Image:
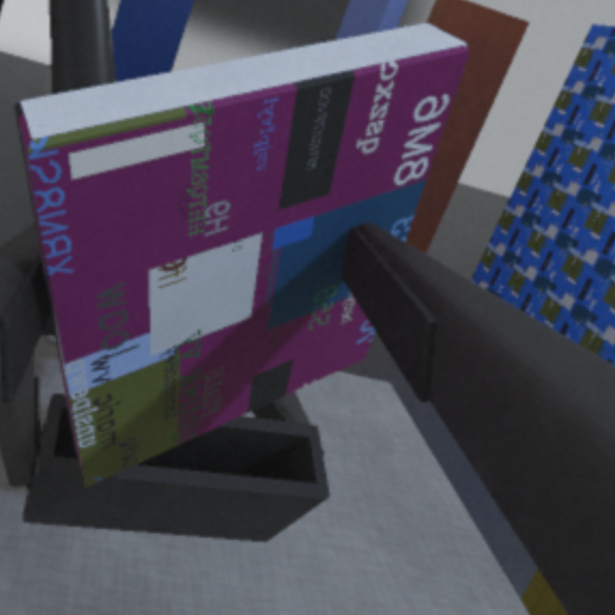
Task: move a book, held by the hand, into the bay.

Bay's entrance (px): (190, 445)
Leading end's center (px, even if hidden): (229, 396)
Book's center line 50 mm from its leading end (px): (243, 272)
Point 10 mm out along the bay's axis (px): (199, 433)
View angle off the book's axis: 29°
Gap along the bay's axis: 37.9 mm
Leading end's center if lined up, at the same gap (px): (228, 395)
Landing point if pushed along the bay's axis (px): (190, 447)
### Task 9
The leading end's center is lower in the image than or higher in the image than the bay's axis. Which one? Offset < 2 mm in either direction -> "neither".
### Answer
neither
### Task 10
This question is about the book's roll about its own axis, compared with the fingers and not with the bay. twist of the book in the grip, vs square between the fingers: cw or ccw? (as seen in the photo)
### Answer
ccw
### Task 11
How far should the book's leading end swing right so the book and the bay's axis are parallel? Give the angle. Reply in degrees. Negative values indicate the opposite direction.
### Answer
-14
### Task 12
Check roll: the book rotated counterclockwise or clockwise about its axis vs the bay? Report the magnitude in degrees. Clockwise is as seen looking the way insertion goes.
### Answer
Counterclockwise, 23°
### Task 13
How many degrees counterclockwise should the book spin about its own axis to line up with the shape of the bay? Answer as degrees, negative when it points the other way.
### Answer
-23
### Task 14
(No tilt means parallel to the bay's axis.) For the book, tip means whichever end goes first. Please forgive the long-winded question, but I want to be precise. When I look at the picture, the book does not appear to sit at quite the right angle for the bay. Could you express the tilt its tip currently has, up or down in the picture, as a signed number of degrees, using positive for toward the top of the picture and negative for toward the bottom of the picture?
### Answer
-6°
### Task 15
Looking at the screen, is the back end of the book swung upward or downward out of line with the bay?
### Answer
upward
